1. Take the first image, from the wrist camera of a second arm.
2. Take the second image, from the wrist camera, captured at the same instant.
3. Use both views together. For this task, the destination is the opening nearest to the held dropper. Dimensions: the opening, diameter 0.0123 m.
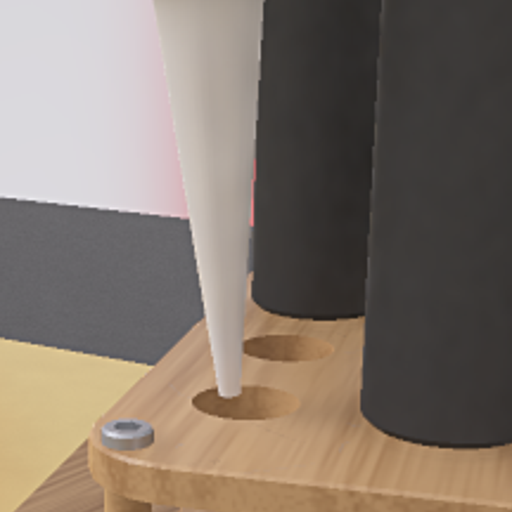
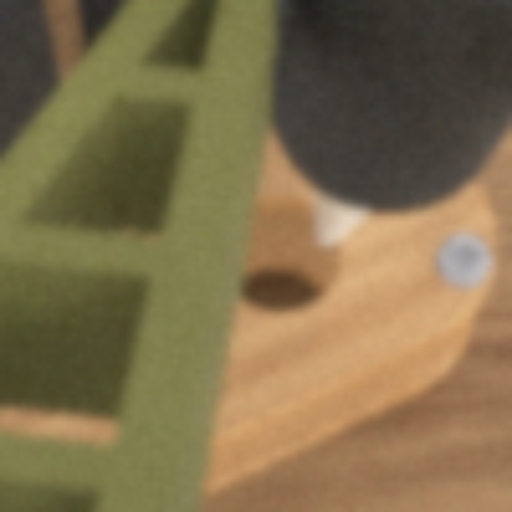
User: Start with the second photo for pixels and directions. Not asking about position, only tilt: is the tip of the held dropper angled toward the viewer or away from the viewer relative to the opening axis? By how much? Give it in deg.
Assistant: Away, 1°
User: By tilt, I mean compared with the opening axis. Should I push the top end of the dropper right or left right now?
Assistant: Left
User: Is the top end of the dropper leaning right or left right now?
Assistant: Right
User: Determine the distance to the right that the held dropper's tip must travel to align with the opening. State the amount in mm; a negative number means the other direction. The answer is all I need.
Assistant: -4
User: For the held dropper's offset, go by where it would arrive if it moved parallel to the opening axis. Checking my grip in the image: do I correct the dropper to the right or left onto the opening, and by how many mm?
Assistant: Left, 4 mm
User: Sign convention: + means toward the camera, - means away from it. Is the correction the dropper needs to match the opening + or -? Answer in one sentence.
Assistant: The correction is +.
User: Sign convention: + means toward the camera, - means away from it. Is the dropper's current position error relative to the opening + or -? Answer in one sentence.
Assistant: The error is -.
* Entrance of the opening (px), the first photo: (245, 402)
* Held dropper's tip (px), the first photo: (229, 393)
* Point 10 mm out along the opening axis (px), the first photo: (247, 317)
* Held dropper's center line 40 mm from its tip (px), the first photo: (209, 16)
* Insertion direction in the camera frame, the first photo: [0.00, 0.94, 0.33]
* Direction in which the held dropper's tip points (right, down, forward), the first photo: [0.07, 0.93, 0.36]
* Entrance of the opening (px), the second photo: (279, 254)
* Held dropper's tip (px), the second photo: (326, 234)
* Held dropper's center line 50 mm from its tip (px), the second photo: (393, 86)
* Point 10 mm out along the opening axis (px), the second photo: (281, 227)
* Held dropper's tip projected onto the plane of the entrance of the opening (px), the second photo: (325, 241)
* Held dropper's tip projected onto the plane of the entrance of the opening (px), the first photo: (229, 414)
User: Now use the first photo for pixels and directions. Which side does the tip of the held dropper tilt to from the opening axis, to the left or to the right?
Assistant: Right
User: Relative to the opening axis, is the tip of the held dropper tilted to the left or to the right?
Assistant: Right
